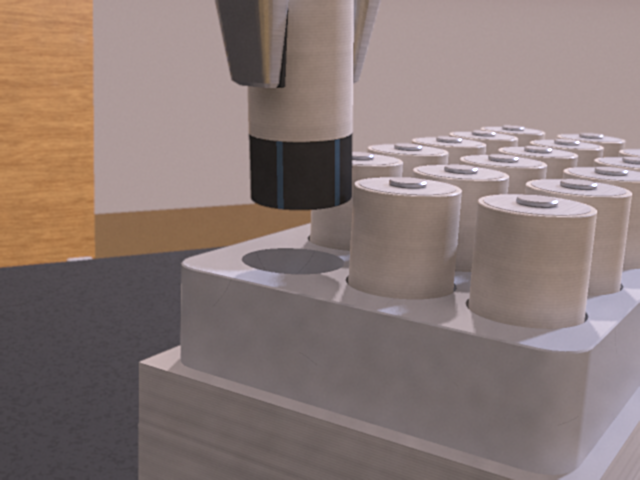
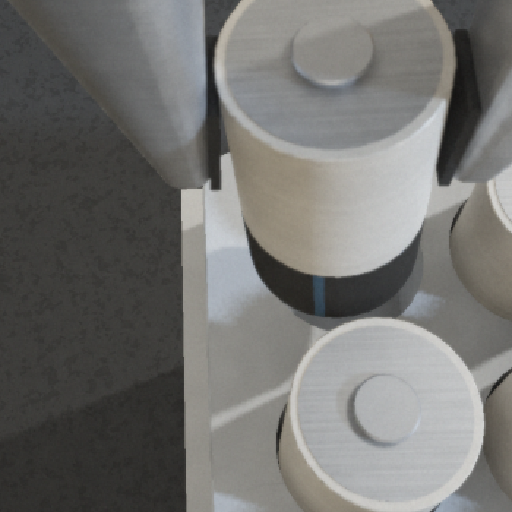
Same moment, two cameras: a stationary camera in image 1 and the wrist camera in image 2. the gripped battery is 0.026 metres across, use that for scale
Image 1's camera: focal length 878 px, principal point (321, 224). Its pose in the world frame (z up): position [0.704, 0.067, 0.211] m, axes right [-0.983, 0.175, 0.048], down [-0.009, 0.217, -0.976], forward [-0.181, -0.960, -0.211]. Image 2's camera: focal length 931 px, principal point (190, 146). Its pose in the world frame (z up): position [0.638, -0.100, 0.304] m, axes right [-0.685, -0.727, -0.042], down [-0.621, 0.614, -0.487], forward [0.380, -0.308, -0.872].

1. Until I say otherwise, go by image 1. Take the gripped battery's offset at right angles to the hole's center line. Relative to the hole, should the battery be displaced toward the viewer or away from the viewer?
Away from the viewer
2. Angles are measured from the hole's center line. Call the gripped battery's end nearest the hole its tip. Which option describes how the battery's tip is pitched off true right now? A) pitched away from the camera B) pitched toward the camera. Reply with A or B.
A
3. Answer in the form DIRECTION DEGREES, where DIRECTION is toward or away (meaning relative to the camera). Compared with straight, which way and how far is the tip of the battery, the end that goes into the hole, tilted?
away 4
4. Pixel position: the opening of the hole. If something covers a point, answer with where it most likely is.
(293, 260)
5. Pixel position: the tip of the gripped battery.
(301, 197)
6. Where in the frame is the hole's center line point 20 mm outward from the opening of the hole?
(296, 186)
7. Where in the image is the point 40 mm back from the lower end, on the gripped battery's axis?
(299, 38)
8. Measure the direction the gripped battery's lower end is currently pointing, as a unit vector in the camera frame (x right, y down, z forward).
[0.00, 0.96, 0.28]
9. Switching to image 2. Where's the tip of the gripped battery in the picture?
(332, 238)
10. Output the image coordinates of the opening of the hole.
(343, 256)
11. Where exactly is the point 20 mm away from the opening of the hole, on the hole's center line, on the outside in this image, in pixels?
(356, 207)
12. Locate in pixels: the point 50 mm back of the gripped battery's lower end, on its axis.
(332, 54)
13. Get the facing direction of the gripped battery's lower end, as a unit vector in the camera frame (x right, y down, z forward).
[0.13, 0.48, 0.87]
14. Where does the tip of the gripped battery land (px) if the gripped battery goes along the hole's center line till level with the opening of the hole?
(322, 280)
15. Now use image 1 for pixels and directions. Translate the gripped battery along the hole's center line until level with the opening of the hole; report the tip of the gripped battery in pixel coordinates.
(298, 266)
